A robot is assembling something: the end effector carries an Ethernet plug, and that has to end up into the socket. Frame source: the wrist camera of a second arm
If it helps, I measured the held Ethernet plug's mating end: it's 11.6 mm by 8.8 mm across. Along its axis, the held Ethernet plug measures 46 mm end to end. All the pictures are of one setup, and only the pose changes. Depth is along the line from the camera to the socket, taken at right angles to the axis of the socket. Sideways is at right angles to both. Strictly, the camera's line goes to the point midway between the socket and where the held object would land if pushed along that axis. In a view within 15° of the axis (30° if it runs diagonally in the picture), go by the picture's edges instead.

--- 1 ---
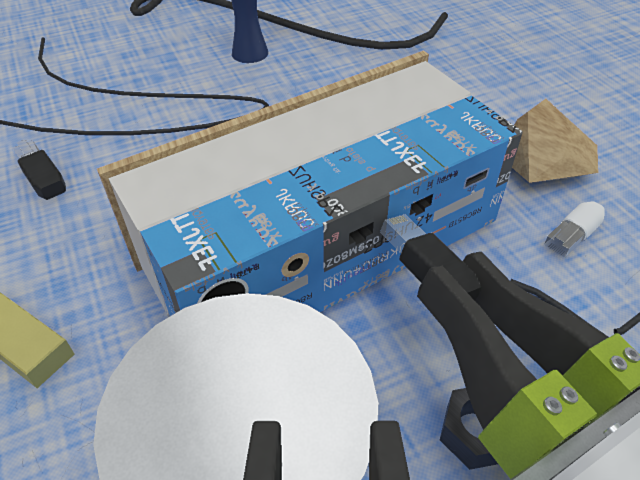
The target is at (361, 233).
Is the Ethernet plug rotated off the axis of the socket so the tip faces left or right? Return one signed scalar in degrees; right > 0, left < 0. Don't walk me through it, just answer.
0

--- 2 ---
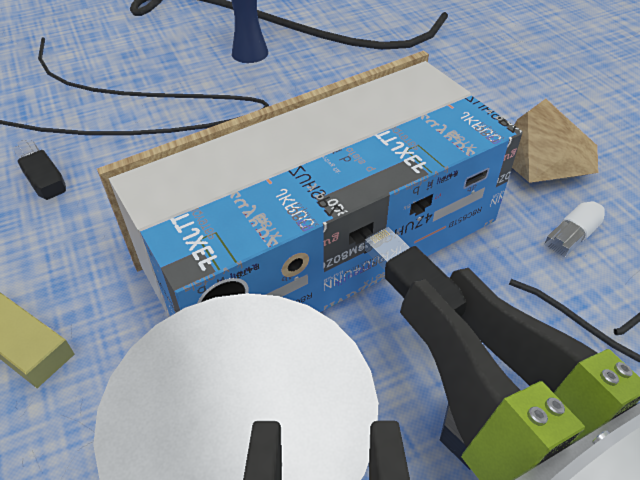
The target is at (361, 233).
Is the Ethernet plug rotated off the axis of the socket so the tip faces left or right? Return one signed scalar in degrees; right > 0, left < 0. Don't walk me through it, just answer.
-1

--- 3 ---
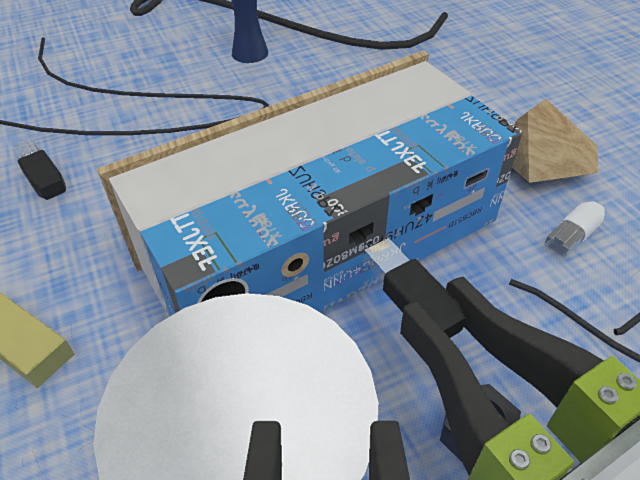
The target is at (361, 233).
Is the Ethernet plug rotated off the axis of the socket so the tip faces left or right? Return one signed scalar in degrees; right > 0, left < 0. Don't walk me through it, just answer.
0

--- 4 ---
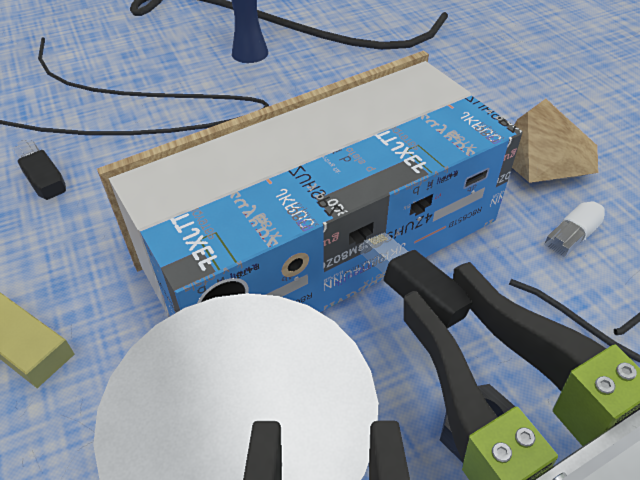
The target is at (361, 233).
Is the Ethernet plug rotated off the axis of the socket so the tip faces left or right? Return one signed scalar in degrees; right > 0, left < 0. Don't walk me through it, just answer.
-6

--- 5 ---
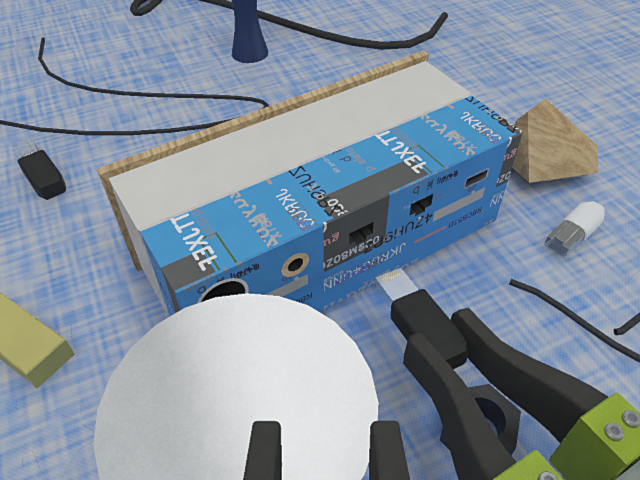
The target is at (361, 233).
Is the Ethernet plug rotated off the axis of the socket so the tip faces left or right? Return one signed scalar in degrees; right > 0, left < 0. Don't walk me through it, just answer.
3

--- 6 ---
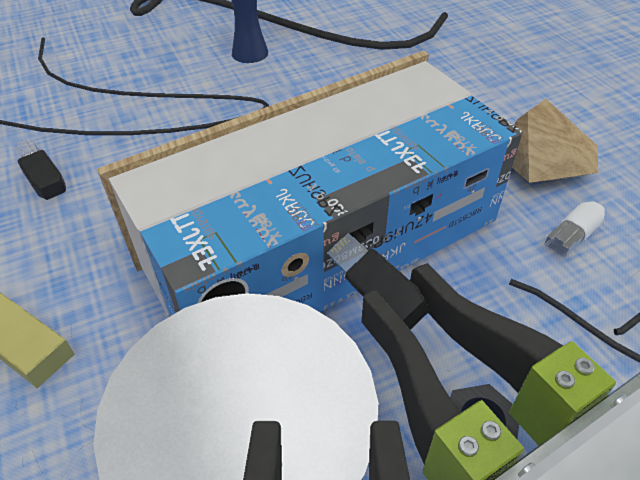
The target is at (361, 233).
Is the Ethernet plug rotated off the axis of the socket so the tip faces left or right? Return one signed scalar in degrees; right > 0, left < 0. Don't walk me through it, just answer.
-5

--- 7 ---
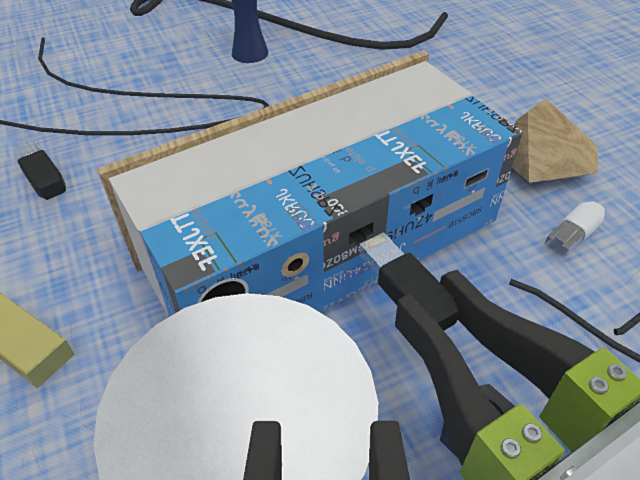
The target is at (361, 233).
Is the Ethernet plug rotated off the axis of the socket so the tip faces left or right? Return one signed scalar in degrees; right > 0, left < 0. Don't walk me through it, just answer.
0

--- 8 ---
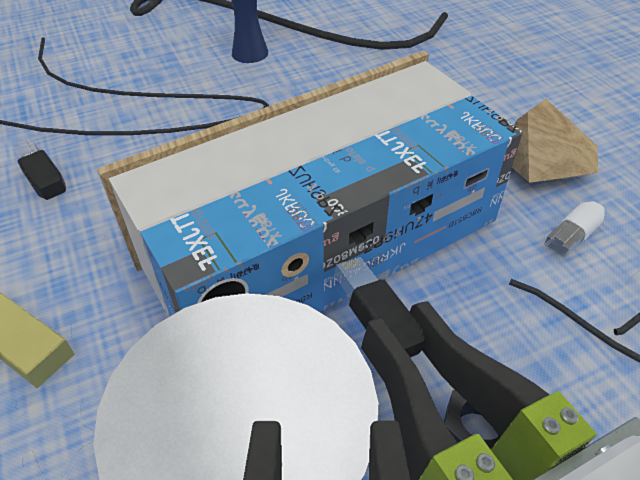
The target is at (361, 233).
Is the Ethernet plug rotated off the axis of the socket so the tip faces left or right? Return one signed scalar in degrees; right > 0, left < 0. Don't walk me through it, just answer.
4
